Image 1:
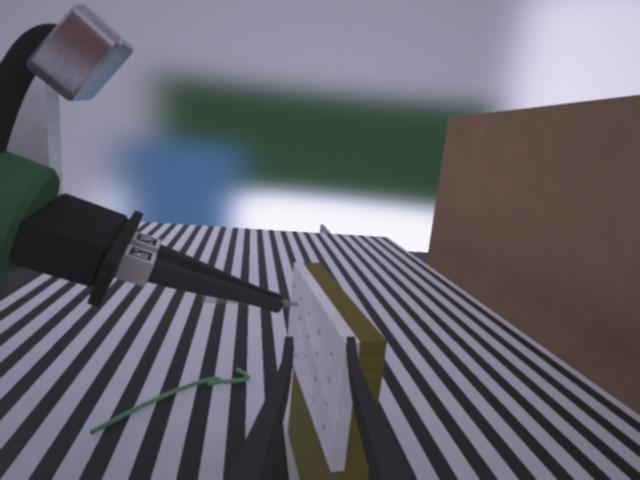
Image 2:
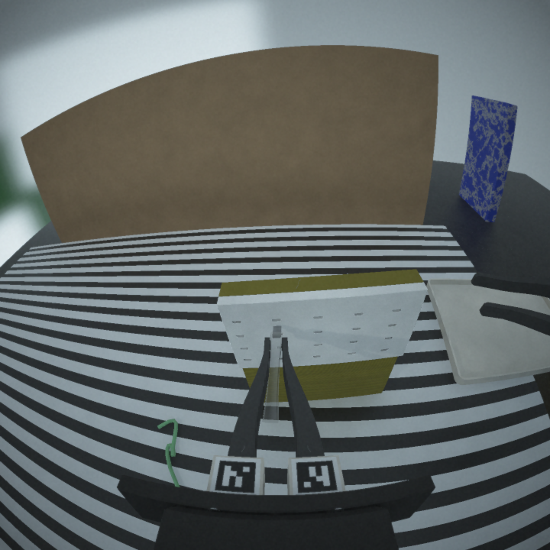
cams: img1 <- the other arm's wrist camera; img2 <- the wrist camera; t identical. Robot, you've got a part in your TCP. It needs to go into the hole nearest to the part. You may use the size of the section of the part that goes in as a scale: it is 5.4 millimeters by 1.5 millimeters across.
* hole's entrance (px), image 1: [301, 299]
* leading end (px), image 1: [297, 304]
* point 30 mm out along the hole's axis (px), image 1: [257, 299]
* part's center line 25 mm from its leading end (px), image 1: [261, 302]
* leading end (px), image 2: [277, 326]
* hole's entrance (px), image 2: [276, 320]
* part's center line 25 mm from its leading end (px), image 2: [275, 358]
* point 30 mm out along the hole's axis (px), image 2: [276, 360]
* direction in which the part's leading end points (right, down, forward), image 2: [0.06, -0.58, 0.81]
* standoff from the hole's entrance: 1.9 mm
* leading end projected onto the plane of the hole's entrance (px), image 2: [277, 324]
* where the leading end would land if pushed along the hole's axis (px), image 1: [300, 304]
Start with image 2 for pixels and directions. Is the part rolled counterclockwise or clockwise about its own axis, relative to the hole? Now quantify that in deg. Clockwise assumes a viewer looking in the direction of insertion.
Can't tell exactly from this view: somewhere between 16 degrees clockwise and 18 degrees counterclockwise. A closer look or another angle would help.
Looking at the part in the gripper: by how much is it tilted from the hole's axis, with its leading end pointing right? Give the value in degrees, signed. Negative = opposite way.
3
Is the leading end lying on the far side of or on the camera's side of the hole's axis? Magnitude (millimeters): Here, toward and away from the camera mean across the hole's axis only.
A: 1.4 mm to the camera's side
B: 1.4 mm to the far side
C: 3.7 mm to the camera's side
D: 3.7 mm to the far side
D
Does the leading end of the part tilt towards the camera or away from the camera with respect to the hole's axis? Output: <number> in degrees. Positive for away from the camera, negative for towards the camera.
3
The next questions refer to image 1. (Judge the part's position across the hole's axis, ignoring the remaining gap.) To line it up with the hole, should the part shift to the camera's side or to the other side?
the camera's side
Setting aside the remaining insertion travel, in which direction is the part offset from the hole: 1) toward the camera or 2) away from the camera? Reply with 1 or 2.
2
